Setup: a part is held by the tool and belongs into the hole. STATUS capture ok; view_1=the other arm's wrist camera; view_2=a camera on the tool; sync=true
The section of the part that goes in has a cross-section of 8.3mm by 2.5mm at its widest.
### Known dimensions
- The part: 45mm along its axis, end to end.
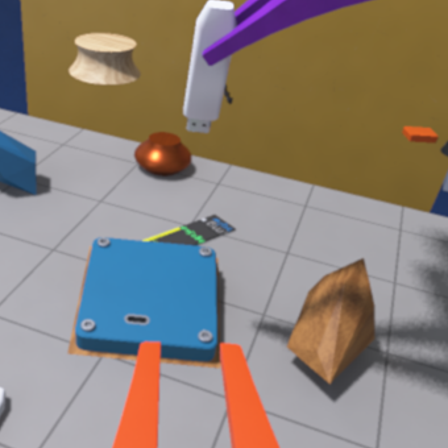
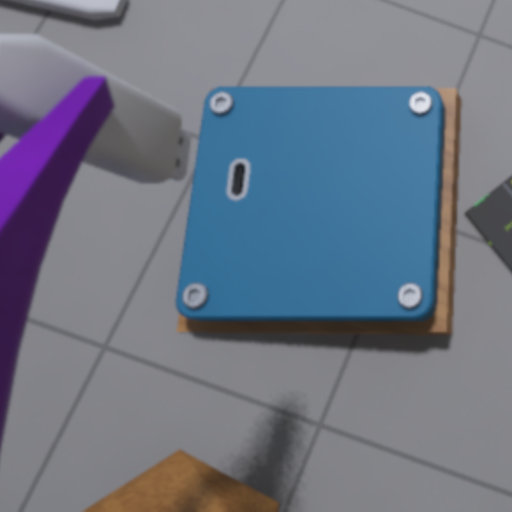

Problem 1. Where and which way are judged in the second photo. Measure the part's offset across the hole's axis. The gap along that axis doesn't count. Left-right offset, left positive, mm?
-21.2 mm

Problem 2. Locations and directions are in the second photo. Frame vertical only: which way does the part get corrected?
Toward the top

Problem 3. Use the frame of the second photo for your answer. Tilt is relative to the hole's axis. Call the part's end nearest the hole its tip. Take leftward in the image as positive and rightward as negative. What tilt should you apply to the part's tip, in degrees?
6.9°

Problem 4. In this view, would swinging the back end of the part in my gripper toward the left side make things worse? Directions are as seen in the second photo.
Yes
